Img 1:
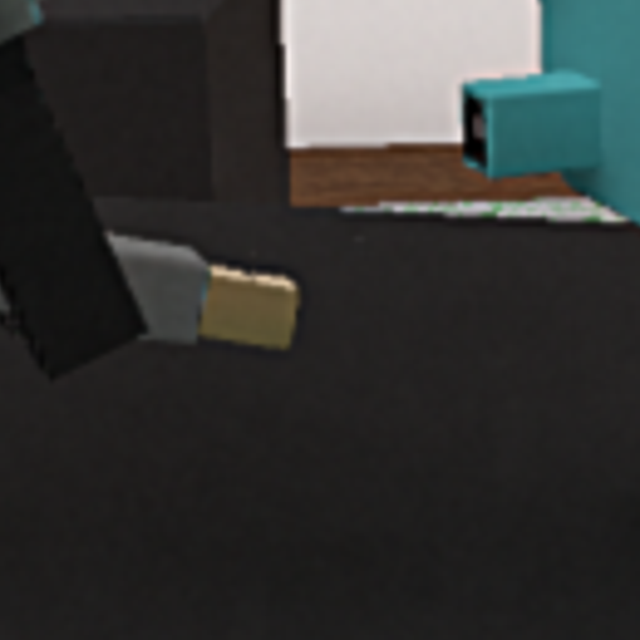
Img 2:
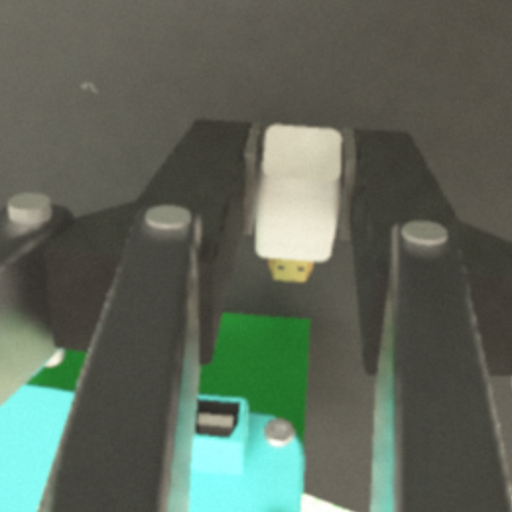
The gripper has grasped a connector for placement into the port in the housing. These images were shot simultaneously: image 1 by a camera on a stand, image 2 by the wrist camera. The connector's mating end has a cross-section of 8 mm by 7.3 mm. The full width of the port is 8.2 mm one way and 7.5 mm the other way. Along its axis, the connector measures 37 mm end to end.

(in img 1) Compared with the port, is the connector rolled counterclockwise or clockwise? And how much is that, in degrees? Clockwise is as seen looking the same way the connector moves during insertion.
0°
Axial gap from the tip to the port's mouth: 20.7 mm
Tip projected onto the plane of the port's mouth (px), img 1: (451, 294)
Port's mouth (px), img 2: (215, 418)
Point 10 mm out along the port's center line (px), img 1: (394, 138)
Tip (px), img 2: (290, 263)
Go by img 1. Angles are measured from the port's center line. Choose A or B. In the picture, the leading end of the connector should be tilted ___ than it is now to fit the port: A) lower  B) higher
B
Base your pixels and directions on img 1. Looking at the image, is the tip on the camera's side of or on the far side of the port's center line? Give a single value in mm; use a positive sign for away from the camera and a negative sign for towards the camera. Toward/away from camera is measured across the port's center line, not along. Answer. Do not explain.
16.8
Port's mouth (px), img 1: (474, 130)
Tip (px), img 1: (288, 313)
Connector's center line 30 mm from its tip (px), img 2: (299, 179)
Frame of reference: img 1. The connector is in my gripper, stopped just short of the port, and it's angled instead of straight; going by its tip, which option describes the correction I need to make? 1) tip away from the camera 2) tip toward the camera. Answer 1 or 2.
2
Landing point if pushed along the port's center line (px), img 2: (287, 328)
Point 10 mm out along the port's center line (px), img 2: (212, 391)
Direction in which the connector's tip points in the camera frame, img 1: [0.91, 0.20, 0.36]
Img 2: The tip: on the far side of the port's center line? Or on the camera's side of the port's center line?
Far side
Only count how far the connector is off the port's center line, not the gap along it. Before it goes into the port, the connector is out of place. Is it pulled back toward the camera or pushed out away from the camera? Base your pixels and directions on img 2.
Pushed out
